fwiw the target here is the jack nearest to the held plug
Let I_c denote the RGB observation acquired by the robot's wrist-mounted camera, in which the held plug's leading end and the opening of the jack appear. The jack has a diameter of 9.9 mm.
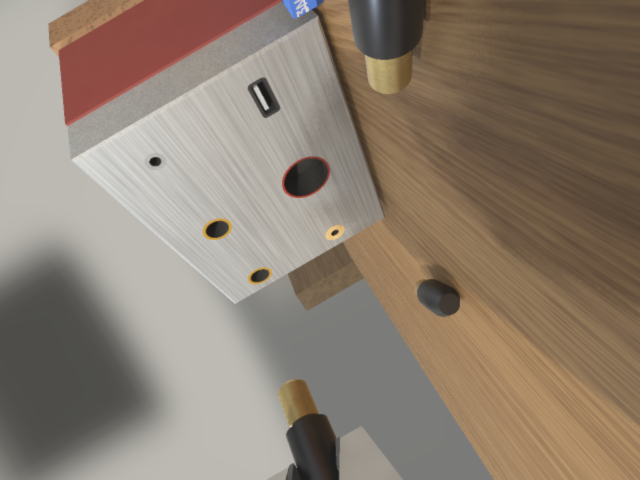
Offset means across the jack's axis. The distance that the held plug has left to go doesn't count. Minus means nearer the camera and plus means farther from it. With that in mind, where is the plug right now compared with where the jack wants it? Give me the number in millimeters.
-3.6 mm

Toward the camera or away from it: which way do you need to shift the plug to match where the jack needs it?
Away

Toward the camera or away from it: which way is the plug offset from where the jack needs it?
Toward

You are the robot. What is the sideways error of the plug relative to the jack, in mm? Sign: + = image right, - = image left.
+4.2 mm

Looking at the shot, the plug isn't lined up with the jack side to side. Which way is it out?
Right

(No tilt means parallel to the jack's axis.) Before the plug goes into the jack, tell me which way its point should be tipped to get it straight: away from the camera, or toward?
Toward
